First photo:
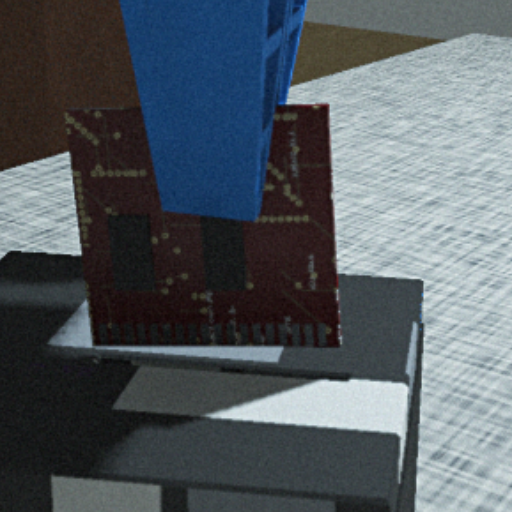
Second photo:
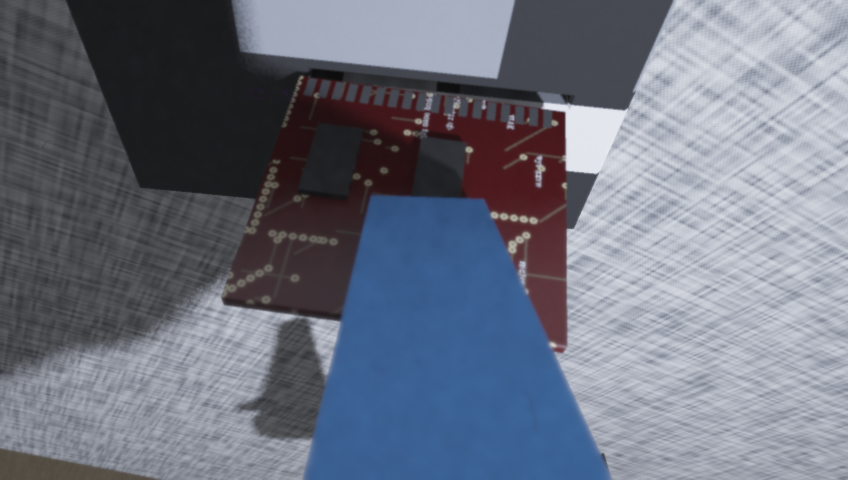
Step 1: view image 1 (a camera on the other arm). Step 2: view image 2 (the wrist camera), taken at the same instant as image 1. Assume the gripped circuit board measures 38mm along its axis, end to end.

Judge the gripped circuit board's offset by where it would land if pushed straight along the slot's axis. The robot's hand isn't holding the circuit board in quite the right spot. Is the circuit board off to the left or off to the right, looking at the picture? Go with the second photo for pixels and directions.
It's off to the left.

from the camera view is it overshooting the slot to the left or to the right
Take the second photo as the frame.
to the left

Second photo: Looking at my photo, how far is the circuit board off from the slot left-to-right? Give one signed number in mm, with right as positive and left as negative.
-1.1 mm

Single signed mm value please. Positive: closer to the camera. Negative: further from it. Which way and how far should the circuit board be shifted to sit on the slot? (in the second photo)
-1.2

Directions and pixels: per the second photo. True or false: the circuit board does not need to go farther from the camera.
False

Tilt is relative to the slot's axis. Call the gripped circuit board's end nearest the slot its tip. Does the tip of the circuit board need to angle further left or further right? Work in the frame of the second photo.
Further left

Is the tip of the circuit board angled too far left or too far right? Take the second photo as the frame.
Too far right

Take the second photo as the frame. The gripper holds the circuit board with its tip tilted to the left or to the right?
The tip is tilted to the right.
